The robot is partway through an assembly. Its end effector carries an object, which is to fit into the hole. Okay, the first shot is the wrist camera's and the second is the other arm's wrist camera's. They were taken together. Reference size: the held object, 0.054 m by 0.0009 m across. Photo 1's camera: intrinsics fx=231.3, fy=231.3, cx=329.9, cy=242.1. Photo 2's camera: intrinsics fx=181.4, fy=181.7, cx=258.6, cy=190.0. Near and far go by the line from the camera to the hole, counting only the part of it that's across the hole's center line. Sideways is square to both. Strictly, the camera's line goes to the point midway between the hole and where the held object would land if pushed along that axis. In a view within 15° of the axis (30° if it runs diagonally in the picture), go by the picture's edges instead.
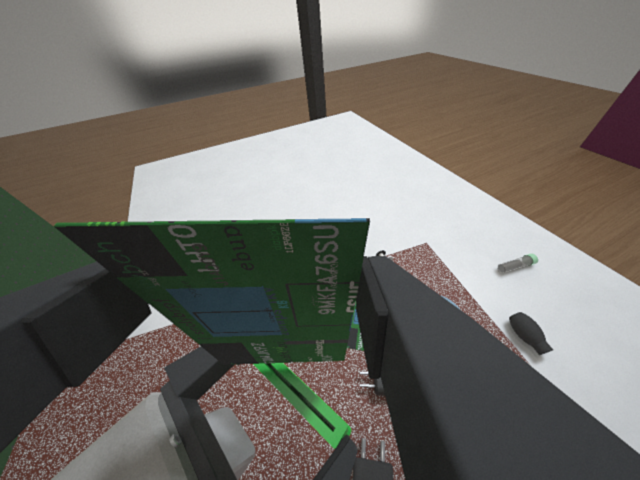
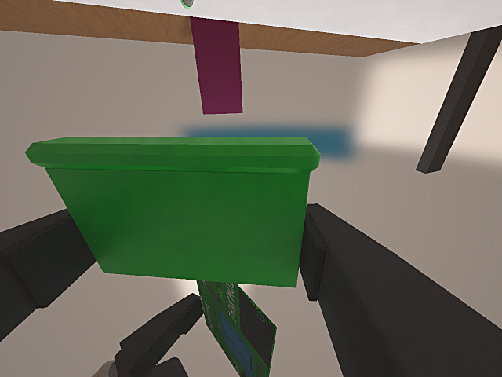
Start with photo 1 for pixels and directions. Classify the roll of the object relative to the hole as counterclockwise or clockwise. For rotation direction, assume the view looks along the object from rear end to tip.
Counterclockwise
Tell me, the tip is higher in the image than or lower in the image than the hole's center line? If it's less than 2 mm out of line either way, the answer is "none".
Higher
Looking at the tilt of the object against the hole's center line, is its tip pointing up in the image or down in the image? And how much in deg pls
Down, 1 degree
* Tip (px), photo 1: (284, 361)
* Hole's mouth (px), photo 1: (285, 381)
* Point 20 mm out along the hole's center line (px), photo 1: (274, 370)
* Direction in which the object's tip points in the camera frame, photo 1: [-0.01, 0.67, 0.74]
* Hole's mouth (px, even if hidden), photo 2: (200, 268)
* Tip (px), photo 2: (219, 266)
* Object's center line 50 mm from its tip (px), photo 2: (227, 332)
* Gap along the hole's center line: 4.7 mm
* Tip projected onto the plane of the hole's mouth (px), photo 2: (218, 257)
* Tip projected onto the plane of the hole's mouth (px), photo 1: (286, 364)
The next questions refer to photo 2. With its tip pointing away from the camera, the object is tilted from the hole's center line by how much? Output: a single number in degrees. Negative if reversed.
-4
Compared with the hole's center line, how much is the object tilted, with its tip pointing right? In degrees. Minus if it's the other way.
1
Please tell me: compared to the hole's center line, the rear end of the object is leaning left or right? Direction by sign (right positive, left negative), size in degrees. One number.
-1
